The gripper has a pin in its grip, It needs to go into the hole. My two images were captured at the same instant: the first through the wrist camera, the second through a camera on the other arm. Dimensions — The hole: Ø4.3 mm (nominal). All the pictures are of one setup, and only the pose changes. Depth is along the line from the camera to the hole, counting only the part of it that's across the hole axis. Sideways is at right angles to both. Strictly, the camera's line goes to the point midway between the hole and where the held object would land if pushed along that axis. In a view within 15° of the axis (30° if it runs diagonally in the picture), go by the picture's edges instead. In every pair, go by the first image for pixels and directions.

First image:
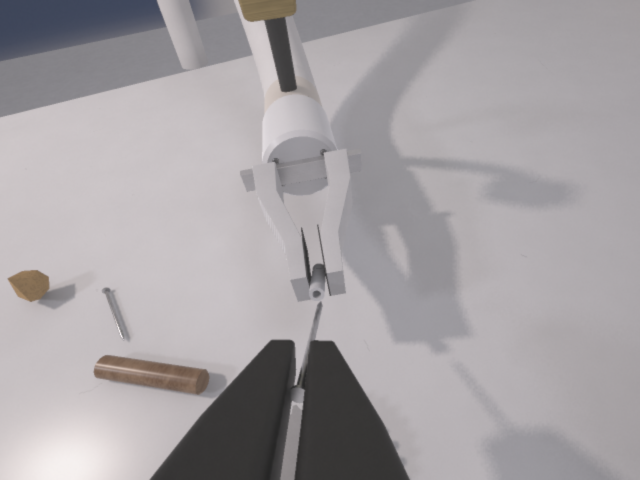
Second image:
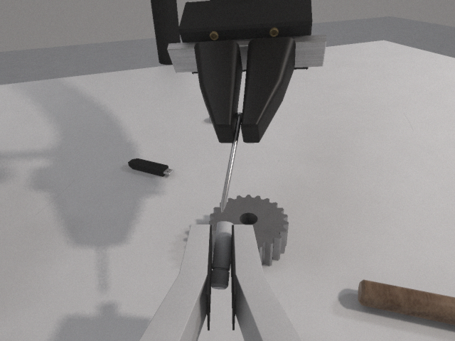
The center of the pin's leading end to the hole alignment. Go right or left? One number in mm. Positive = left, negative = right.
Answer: 2.3
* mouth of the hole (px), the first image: (316, 294)
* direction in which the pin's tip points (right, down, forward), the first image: [0.12, -0.30, 0.94]
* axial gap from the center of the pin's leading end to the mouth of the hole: 5.6 mm

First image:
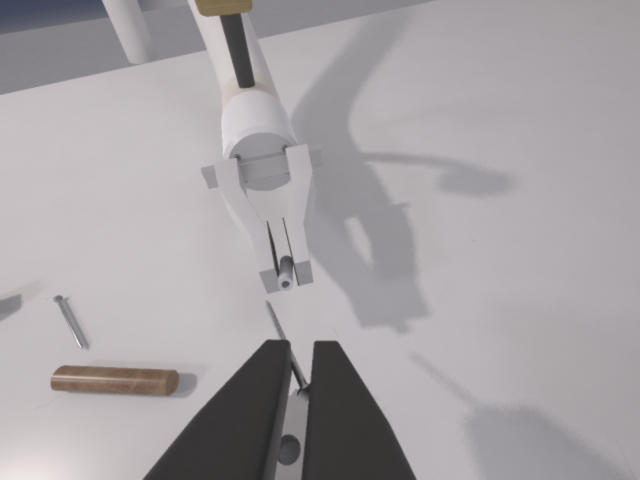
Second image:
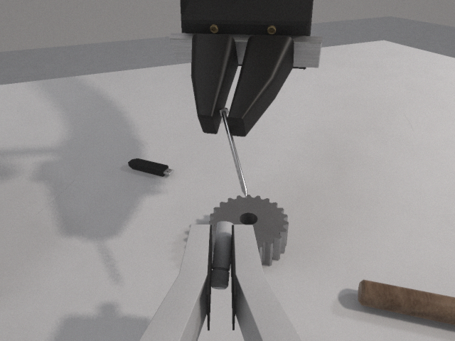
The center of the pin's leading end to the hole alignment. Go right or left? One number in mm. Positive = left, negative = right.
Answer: -8.5
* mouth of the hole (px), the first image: (285, 284)
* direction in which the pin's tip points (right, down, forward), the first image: [-0.38, -0.33, 0.86]
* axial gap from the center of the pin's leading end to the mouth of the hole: 13.2 mm

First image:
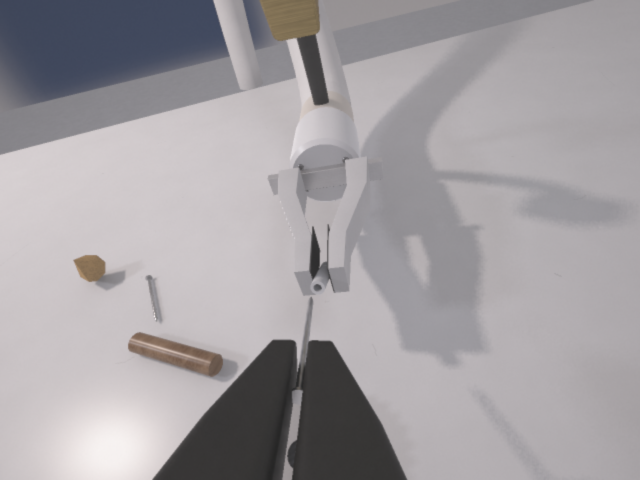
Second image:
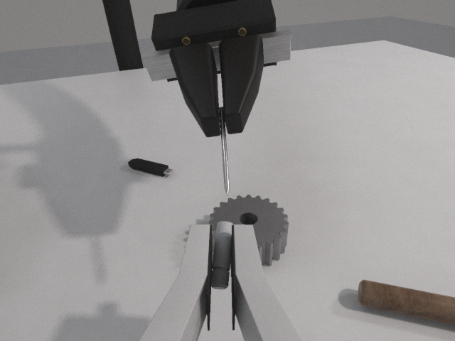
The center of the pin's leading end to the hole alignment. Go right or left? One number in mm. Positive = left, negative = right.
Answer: -0.9
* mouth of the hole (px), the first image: (317, 287)
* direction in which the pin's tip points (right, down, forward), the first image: [0.04, -0.36, 0.93]
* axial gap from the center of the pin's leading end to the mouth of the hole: 13.1 mm

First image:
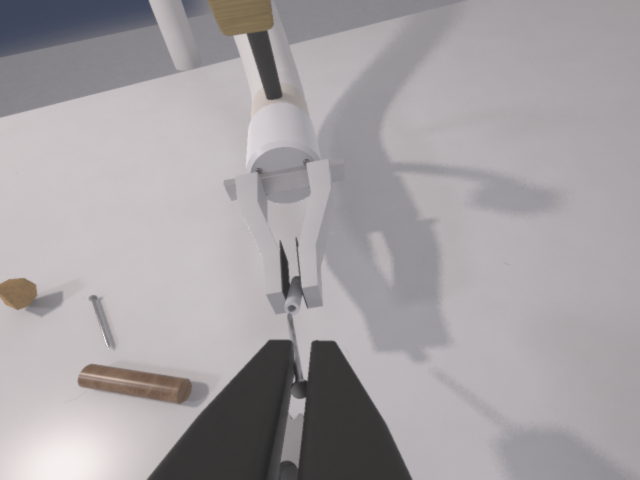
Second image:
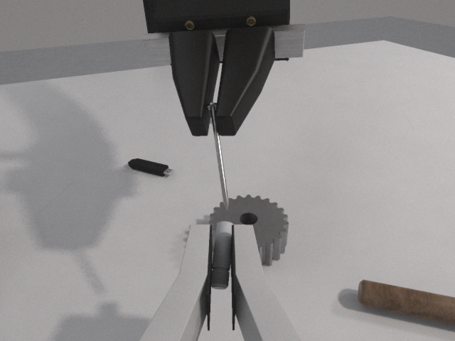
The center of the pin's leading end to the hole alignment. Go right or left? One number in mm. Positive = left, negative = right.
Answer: -0.9
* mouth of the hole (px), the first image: (292, 308)
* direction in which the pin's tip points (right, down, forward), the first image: [-0.17, -0.17, 0.97]
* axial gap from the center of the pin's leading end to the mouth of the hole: 6.0 mm
